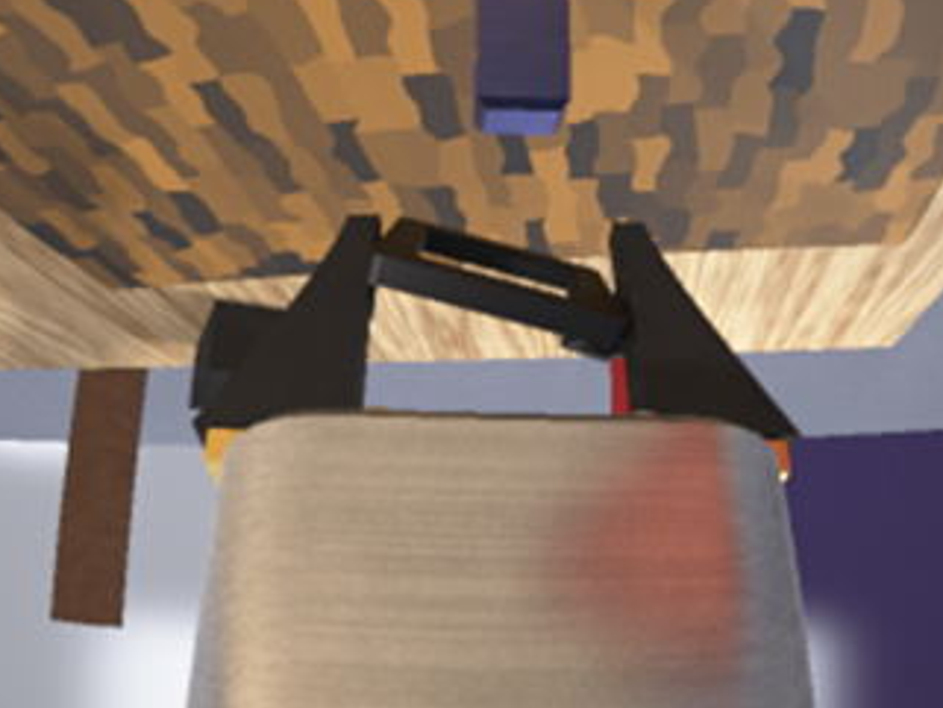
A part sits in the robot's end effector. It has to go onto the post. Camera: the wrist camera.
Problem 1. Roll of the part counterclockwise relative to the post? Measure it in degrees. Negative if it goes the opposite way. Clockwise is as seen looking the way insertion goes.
1
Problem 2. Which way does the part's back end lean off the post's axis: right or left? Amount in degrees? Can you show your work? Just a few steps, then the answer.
Leading end at (501, 261)
10 mm back along its center line: (486, 313)
If it were straight, that would be at (500, 316)
The difference has a component of 14.5 px left
At about 5.59 px/mm, that's 14.5 / 5.59 = 2.6 mm
Its back end leans asin(2.6 / 10) = 15° that way, so its leading end points right
Final answer: left, 15 deg
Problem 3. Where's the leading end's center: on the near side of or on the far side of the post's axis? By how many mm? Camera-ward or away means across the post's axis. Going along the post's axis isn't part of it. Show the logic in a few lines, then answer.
Leading end at (501, 261), post at (520, 123)
Gap along the axis ≈ 29.1 mm
Pushed straight on, it lands at (502, 107)
Its miss has a component of 15.8 px to the near side
Scale that way ≈ 1.78 px/mm
Offset = 15.8 / 1.78 = 8.9 mm
Final answer: near side, 8.9 mm
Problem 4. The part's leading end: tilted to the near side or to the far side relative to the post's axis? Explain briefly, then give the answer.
If it were straight, the part would be seen about 80° from end-on
It's seen about 100° from end-on
Its back end leans 100 - 80 = 20° to the far side, so its leading end points to the near side
Final answer: near side
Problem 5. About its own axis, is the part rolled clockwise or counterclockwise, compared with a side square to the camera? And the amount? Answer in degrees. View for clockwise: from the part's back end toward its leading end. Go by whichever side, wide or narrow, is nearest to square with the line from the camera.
clockwise, 3 deg
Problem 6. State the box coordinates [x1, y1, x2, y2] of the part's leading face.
[369, 214, 632, 322]
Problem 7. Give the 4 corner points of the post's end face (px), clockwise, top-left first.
(486, 109), (560, 112), (551, 135), (482, 133)
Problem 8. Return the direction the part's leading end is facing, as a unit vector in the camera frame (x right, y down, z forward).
[0.25, -0.93, -0.28]
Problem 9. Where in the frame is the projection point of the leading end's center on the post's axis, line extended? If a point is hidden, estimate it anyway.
(519, 269)
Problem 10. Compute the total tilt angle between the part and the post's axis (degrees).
25 deg
